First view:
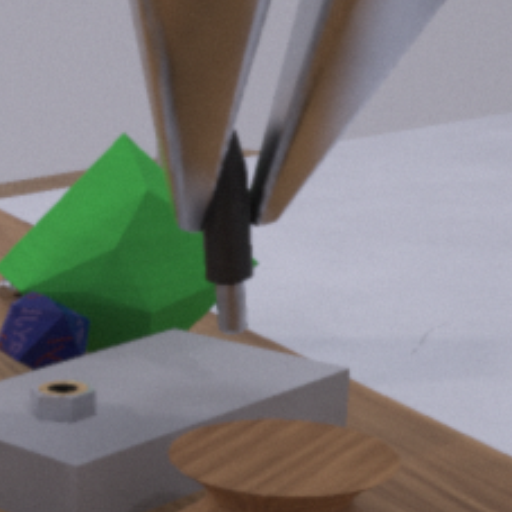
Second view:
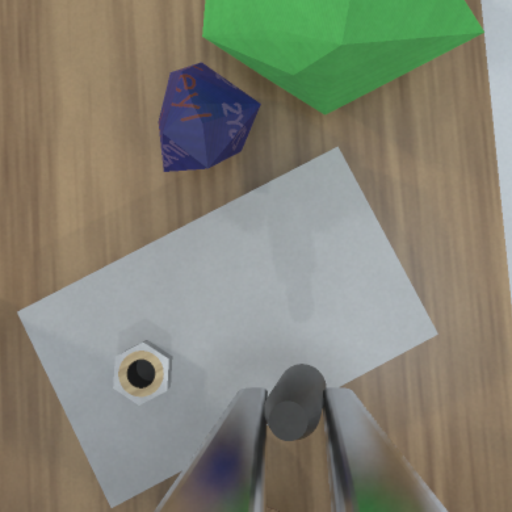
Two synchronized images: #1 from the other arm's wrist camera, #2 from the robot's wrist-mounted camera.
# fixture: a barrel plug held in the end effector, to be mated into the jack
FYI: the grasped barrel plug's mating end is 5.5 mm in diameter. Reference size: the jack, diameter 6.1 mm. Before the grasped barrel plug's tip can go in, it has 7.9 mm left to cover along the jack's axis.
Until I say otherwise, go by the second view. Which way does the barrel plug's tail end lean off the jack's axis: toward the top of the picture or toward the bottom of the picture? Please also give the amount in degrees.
down, 1°
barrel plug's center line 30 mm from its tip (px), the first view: (223, 179)
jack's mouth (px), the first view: (62, 388)
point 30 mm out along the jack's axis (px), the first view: (62, 235)
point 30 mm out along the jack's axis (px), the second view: (108, 398)
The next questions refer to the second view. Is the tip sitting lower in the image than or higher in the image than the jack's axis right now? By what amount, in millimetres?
higher, 0.1 mm
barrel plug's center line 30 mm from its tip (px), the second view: (293, 408)
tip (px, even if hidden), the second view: (306, 378)
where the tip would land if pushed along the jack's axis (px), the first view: (231, 369)
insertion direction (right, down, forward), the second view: [0.00, 0.10, 1.00]
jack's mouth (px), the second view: (141, 373)
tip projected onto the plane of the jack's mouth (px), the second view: (305, 373)
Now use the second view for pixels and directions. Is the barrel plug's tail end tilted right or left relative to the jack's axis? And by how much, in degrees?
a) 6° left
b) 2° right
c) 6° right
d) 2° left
a
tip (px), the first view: (233, 330)
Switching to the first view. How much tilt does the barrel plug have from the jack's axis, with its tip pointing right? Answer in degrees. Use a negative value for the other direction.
6
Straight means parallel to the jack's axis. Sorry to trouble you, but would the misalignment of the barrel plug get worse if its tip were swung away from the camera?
Yes
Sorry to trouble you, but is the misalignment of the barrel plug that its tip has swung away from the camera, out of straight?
Yes
